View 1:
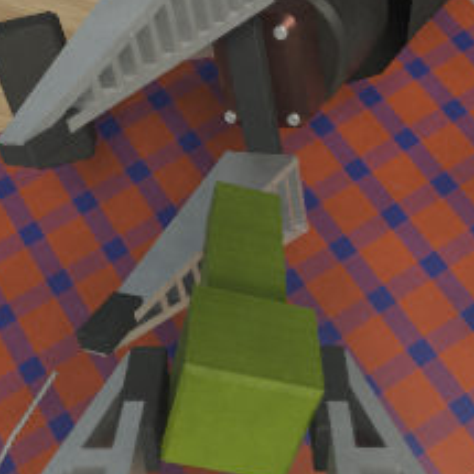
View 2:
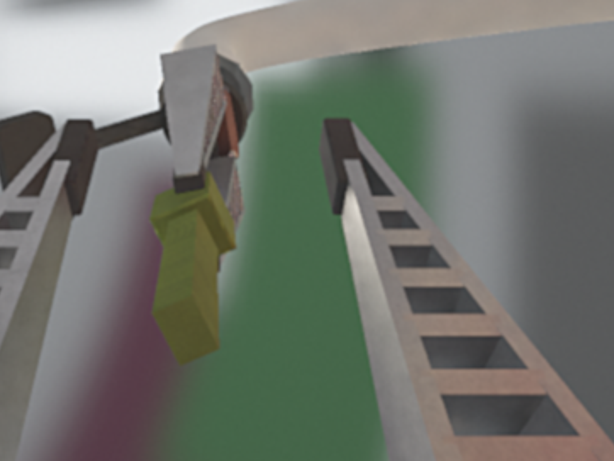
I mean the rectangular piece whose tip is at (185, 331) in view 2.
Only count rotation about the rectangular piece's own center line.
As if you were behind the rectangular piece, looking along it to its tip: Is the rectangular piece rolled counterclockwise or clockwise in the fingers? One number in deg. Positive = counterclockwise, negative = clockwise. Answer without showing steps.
-15

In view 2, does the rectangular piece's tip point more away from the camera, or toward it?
Toward

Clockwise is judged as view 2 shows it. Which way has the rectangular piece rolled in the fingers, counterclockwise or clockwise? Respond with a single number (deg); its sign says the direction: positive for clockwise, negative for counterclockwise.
-15

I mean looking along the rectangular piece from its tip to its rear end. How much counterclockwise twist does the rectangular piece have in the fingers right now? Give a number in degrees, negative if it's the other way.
+15
